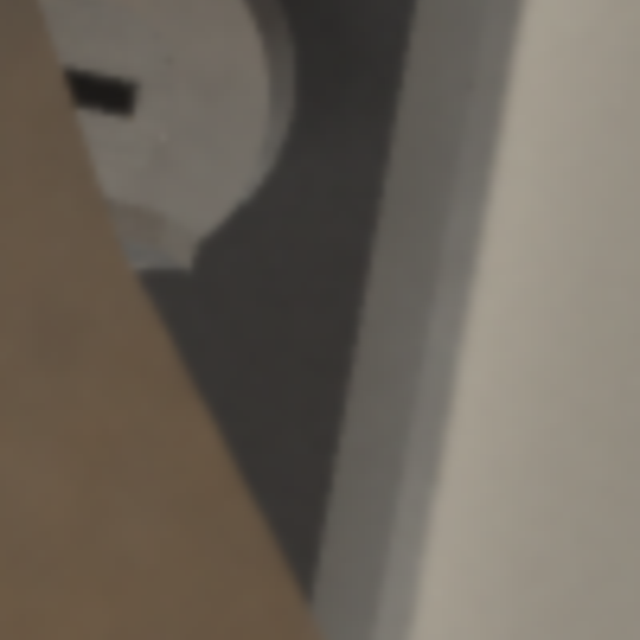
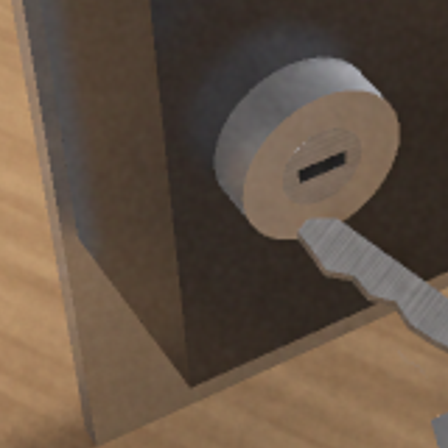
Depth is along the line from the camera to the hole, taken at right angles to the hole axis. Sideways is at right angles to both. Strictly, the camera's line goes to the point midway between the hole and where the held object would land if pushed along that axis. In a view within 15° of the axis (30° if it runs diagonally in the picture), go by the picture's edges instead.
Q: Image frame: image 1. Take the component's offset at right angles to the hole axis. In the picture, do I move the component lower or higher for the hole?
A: Move it higher in the picture.
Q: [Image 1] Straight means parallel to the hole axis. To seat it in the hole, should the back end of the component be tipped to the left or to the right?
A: right
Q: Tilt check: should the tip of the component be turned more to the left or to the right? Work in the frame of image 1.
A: left
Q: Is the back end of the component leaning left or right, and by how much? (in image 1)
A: Left, 22°
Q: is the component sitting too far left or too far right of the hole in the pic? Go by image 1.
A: too far right
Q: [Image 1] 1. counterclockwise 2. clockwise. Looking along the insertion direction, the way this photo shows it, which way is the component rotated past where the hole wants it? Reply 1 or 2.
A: 1
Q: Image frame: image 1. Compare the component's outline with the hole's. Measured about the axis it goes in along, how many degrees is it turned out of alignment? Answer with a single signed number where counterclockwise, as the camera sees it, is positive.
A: +10 degrees
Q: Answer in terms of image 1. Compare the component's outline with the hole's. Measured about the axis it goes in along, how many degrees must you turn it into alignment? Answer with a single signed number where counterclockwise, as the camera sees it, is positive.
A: -10 degrees
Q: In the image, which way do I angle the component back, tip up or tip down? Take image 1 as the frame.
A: Tip up
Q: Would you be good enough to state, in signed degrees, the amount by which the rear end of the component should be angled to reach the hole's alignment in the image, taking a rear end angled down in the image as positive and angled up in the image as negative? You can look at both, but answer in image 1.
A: +24°
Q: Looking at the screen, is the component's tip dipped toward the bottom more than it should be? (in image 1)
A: Yes
